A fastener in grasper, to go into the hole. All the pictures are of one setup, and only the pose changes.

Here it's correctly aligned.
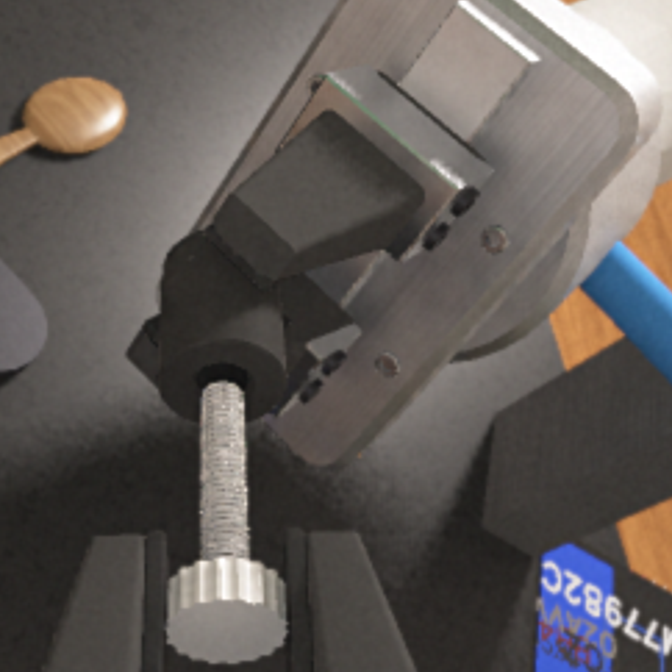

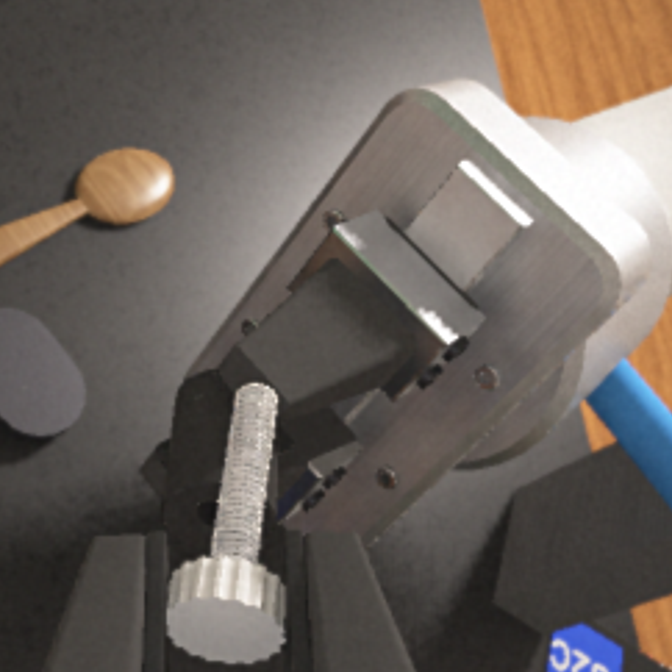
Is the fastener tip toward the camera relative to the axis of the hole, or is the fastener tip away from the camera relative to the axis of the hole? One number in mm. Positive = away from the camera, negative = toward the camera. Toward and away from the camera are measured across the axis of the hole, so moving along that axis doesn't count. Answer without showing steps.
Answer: -30.0

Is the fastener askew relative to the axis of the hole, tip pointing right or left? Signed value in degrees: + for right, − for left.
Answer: 4
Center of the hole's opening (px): [218, 519]
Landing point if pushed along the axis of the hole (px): [256, 395]
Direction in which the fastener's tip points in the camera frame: [0.13, -0.64, 0.76]

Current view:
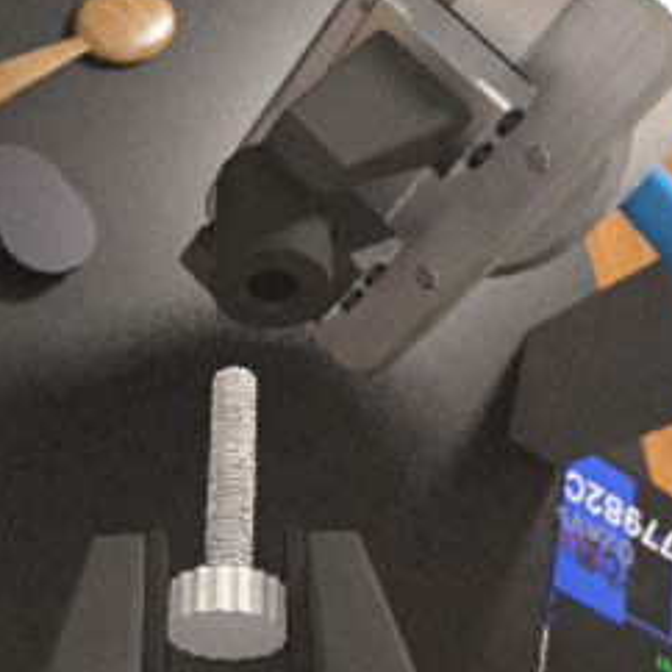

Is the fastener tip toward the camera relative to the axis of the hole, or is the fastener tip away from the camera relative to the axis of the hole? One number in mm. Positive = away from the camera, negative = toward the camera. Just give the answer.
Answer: -1.1

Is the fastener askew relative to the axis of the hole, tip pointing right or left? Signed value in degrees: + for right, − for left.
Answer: 0
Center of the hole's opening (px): [272, 291]
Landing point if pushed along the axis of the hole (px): [237, 286]
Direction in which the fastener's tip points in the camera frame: [0.04, -0.73, 0.68]

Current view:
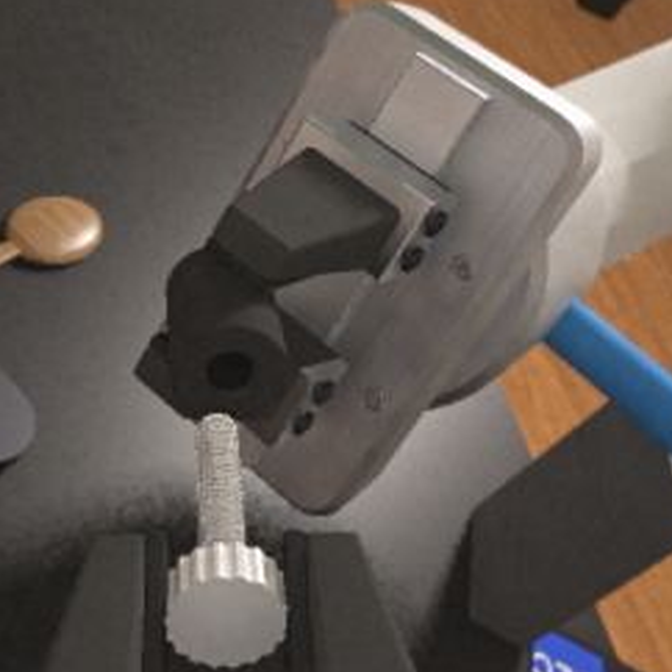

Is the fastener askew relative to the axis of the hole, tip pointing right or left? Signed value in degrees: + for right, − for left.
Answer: 2
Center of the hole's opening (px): [230, 376]
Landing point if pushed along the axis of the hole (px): [211, 377]
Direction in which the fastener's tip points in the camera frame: [-0.03, -0.45, 0.89]

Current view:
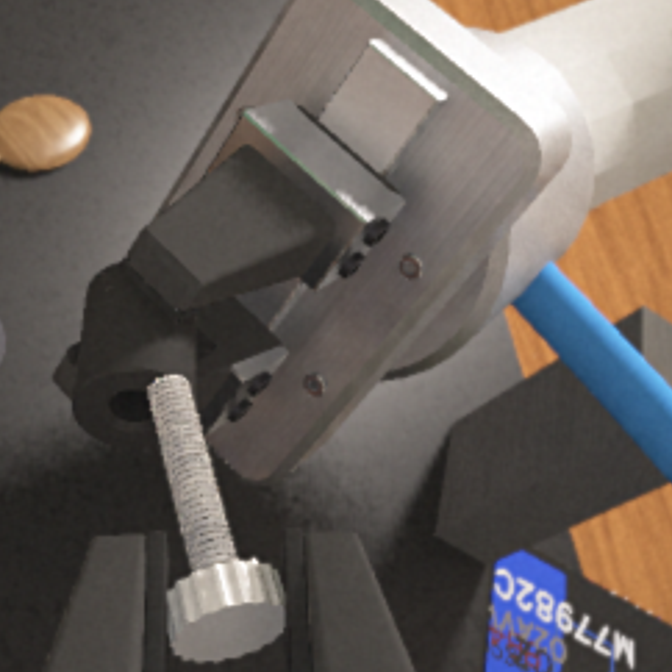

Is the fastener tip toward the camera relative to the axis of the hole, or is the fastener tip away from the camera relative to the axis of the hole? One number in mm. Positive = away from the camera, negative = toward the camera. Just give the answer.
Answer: -12.2

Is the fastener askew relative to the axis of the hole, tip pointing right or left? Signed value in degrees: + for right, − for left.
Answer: -13
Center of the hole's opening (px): [133, 411]
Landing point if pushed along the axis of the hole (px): [169, 356]
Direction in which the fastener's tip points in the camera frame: [-0.23, -0.70, 0.68]

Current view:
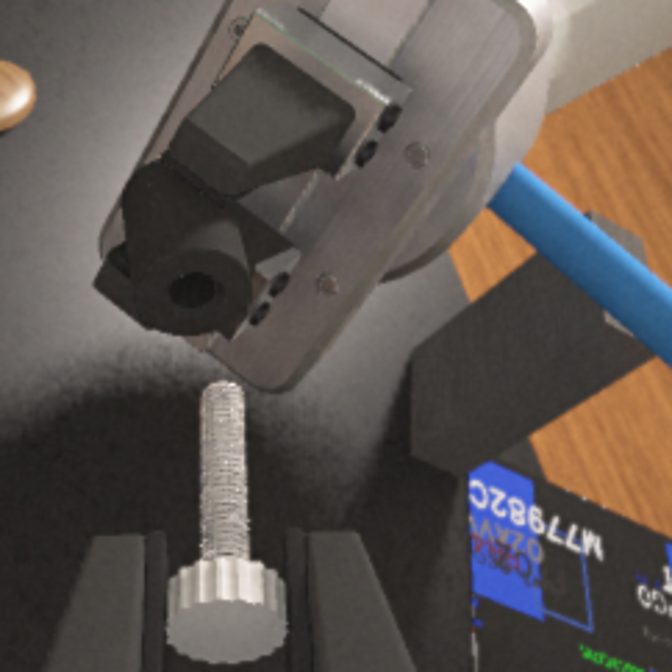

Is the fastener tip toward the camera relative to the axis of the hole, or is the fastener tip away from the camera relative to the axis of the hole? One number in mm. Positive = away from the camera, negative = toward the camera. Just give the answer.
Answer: 1.3

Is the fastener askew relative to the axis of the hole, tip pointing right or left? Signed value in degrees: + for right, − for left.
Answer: 8
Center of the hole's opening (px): [193, 295]
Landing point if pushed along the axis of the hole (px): [203, 299]
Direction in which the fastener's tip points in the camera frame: [-0.01, -0.65, 0.76]

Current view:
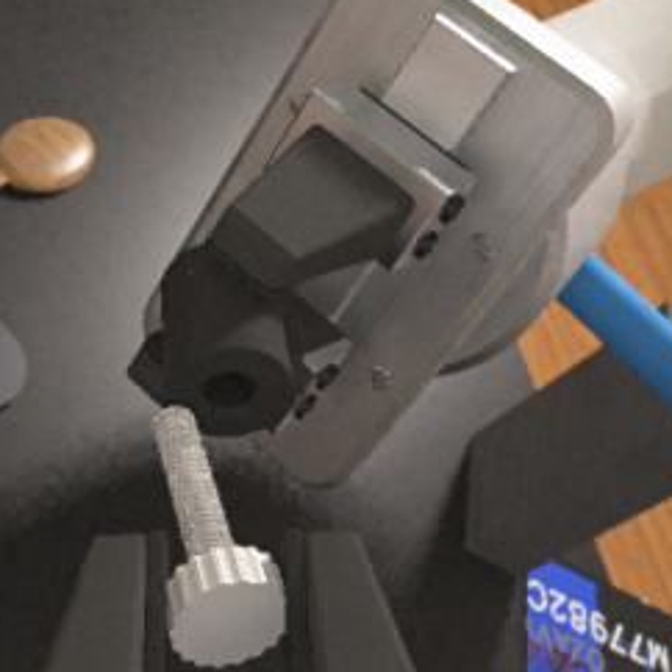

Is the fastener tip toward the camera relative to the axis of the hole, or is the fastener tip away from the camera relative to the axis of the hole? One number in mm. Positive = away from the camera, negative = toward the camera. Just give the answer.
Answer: 2.3

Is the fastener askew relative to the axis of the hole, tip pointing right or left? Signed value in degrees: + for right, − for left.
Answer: -9
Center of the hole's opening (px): [229, 395]
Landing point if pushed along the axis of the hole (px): [173, 411]
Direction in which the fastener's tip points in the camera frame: [-0.22, -0.51, 0.84]

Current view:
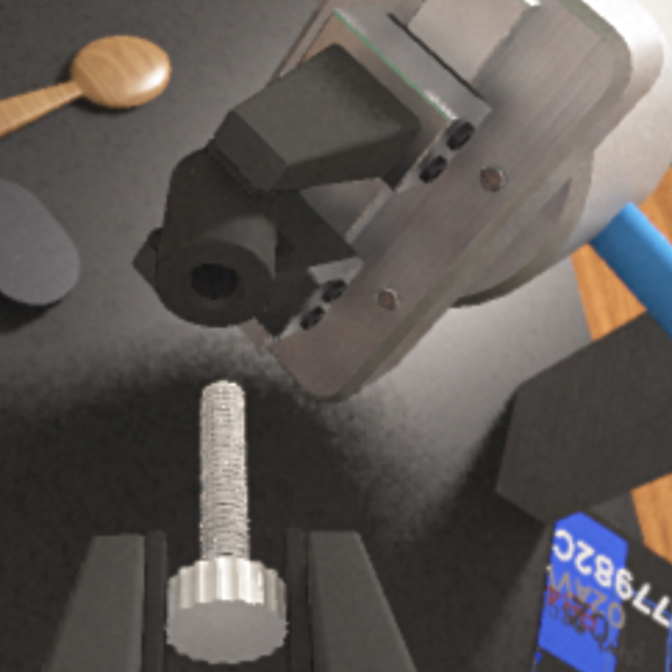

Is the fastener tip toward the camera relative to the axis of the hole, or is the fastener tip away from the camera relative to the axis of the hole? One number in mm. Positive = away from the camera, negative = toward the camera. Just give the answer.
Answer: 2.5

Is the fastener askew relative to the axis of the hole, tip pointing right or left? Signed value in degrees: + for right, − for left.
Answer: -4
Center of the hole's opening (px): [213, 286]
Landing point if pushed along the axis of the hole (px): [230, 300]
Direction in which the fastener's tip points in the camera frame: [-0.01, -0.65, 0.76]
